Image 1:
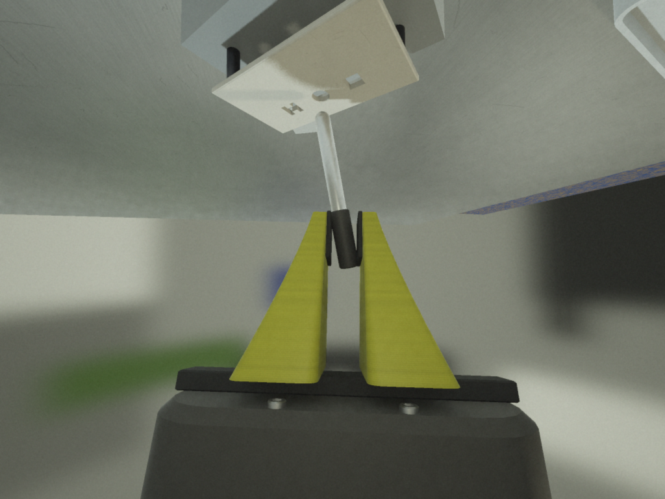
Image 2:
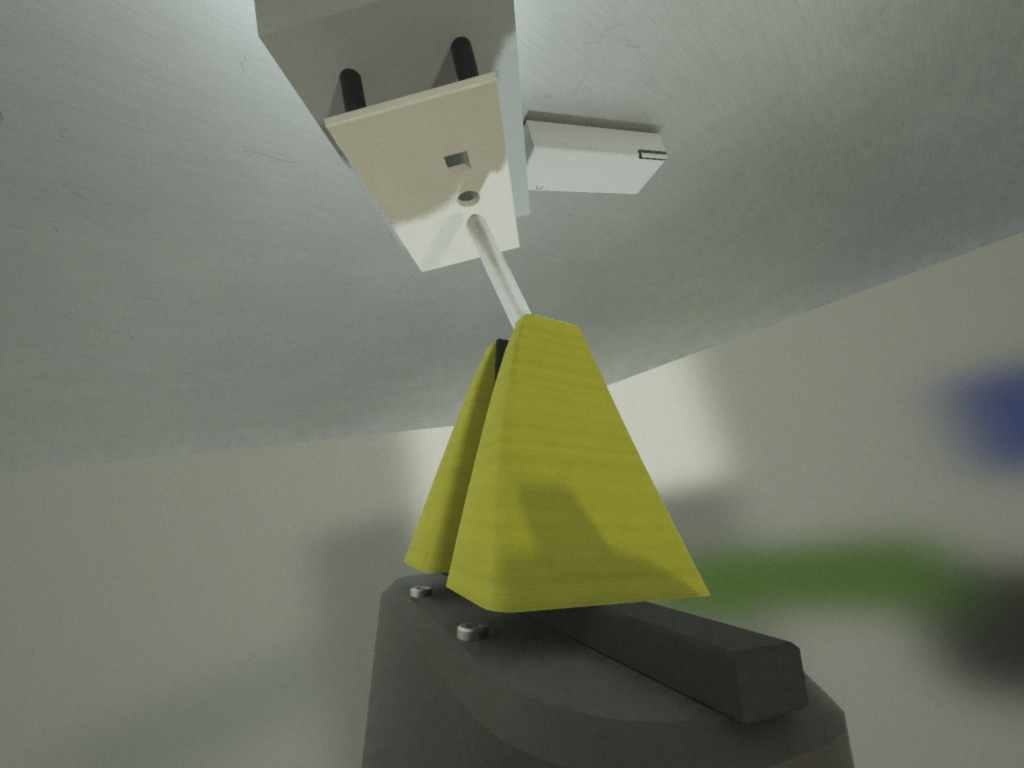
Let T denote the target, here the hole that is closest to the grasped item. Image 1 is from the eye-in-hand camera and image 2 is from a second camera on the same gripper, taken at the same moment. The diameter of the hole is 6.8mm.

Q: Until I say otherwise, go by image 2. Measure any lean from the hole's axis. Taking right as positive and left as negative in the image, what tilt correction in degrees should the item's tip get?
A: 10°
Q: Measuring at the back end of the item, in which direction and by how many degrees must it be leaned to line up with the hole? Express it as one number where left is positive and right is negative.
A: +10°
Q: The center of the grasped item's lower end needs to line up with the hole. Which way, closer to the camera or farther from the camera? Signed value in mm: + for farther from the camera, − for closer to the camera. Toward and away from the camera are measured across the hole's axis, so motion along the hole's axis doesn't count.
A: +0.2
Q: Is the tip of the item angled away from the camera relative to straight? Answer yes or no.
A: yes
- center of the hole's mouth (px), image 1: x=320, y=96
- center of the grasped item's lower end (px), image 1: x=321, y=112
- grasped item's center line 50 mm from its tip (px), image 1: x=344, y=238
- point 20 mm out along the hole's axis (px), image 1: x=321, y=146
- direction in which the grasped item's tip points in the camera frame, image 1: [-0.18, -0.98, -0.06]
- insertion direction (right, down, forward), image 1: [-0.01, -1.00, 0.05]
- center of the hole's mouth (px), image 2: x=468, y=199
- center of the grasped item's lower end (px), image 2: x=472, y=217
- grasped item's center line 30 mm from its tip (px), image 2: x=512, y=300
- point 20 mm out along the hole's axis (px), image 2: x=482, y=259
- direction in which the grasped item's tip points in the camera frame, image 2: [-0.39, -0.87, 0.30]
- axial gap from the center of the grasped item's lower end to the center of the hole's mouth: 6.3 mm
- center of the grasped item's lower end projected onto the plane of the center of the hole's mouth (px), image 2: x=468, y=199
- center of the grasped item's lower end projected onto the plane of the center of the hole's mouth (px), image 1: x=321, y=96
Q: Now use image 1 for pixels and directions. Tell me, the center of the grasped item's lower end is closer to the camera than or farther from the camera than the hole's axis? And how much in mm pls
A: closer, 0.2 mm
